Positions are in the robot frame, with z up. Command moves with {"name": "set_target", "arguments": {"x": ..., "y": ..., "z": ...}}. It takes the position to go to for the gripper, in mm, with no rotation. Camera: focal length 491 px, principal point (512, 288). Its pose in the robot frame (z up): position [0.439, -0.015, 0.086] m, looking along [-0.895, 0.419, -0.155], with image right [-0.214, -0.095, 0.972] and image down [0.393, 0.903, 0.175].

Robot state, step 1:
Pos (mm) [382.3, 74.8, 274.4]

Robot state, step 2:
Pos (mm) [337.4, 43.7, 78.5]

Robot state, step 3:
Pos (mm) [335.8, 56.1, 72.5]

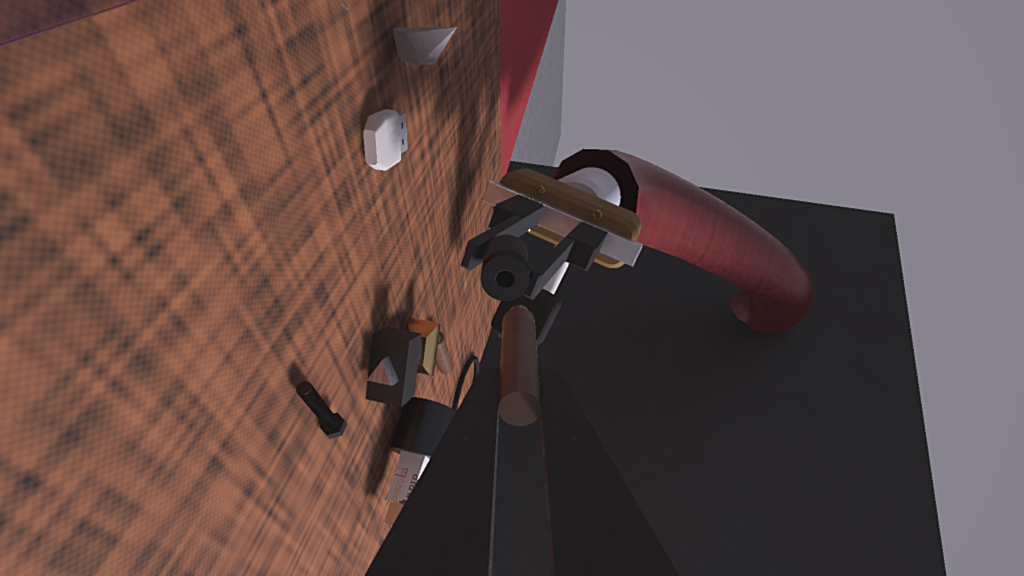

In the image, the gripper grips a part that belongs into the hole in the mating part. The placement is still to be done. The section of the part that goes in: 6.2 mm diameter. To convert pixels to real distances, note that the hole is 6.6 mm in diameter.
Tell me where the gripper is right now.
[335.8, 56.1, 72.5]
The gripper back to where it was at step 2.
{"name": "set_target", "arguments": {"x": 337.4, "y": 43.7, "z": 78.5}}
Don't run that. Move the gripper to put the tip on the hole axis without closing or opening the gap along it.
{"name": "set_target", "arguments": {"x": 336.8, "y": 57.0, "z": 67.9}}
